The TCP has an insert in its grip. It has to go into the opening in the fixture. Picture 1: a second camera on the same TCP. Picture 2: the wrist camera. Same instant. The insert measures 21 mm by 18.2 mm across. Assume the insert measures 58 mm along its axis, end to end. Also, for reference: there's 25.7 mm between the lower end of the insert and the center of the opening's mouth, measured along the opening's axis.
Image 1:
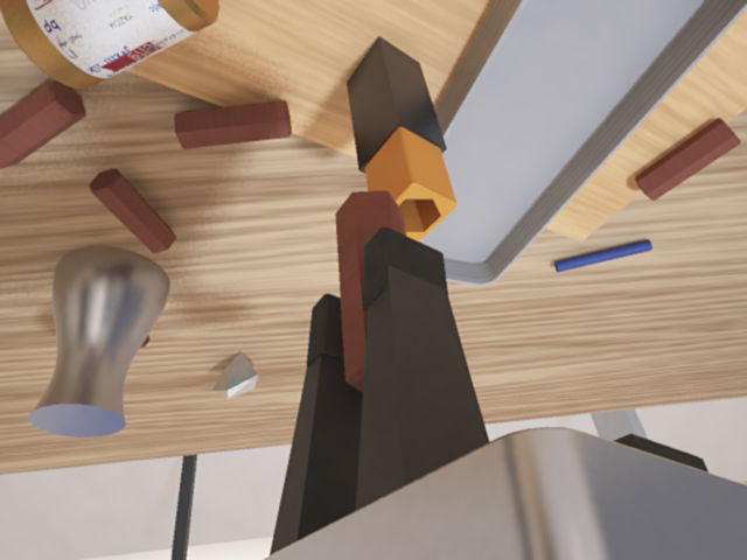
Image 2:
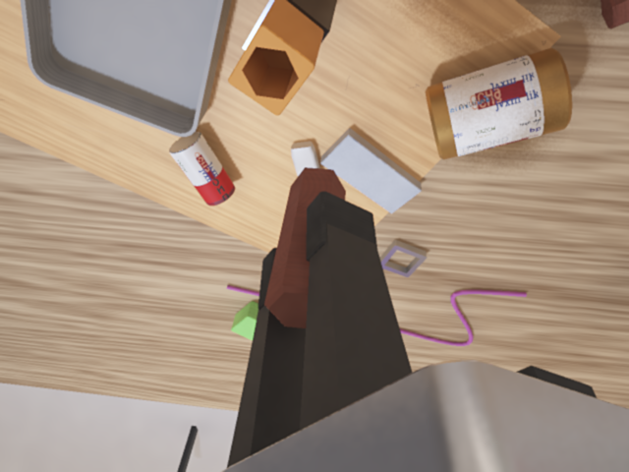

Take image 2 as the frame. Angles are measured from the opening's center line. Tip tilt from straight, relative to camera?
2° away from the camera.
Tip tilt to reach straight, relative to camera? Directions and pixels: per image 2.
2° toward the camera.
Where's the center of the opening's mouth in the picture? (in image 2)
[270, 74]
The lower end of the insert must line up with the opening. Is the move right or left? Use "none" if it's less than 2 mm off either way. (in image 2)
left
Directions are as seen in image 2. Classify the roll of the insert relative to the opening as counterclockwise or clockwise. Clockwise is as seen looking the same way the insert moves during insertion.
counterclockwise
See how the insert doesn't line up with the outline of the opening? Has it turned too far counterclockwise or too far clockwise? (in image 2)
counterclockwise
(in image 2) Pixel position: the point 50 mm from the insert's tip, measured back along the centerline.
[304, 288]
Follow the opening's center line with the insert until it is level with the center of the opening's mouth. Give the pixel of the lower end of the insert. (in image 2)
[324, 149]
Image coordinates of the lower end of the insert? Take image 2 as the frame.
[318, 186]
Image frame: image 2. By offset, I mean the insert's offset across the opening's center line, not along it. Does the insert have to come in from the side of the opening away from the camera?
Yes
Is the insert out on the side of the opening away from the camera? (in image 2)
Yes
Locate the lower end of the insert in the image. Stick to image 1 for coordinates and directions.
[368, 209]
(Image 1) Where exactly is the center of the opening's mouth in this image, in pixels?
[415, 216]
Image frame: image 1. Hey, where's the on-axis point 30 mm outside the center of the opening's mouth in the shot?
[428, 275]
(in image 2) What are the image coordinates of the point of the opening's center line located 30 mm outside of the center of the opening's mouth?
[253, 114]
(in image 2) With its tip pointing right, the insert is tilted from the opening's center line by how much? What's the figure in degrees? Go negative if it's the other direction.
-1
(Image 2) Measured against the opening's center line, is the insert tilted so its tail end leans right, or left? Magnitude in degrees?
right, 1°
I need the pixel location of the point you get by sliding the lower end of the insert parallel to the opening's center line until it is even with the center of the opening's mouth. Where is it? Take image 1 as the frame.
[360, 156]
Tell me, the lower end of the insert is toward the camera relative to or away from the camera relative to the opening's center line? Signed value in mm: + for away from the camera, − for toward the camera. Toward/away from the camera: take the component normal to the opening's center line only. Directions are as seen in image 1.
-34.3
